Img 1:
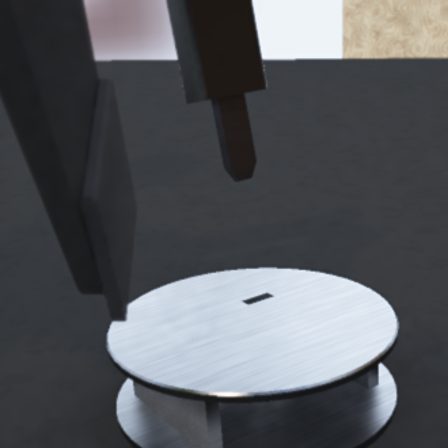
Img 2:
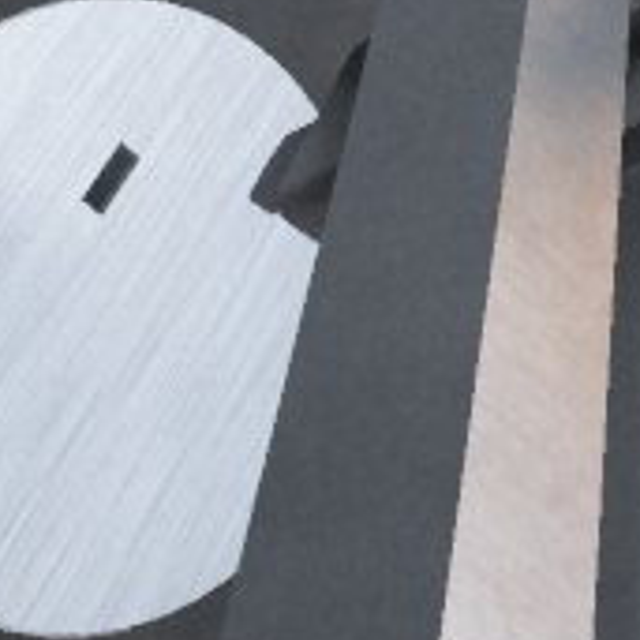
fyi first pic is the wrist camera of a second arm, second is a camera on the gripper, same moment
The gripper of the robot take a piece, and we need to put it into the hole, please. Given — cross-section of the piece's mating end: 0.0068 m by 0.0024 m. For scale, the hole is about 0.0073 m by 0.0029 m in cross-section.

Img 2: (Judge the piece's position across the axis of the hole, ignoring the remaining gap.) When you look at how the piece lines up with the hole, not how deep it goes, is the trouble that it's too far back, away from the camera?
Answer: No
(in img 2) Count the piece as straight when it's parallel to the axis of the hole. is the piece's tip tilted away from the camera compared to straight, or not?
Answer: yes
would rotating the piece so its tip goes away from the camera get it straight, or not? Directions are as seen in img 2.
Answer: no
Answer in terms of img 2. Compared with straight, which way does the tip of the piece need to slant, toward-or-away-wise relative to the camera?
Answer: Toward the camera
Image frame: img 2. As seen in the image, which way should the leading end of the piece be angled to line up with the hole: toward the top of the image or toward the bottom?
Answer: top
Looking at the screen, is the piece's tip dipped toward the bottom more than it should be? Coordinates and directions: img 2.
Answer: Yes
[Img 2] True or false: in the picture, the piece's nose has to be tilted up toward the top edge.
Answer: True
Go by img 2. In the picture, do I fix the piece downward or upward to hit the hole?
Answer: Fix it upward in the picture.
